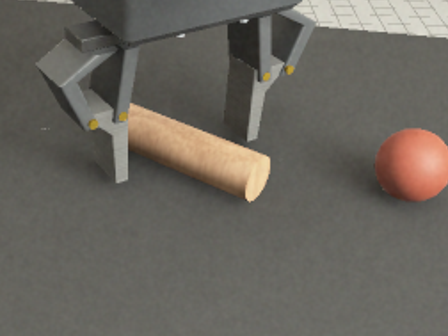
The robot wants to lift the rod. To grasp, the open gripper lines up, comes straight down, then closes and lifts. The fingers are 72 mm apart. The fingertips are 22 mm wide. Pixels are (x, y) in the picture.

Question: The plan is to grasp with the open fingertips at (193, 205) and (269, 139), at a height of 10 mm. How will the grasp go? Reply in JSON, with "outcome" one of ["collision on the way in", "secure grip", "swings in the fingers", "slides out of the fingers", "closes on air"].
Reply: {"outcome": "secure grip"}
